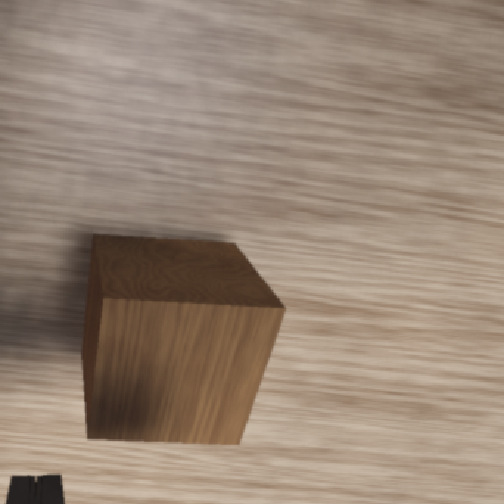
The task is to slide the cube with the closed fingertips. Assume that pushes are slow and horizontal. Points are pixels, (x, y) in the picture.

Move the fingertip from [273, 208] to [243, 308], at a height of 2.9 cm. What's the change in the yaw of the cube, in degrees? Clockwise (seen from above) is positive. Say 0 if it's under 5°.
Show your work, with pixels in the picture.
In the picture, it goes mostly down.
The center of mass is at [164, 336]. Projected to the push's height, it's at [165, 340].
The push's line passes right of the center of mass.
Pushing down, right of the center of mass, turns it clockwise.
Answer: 22
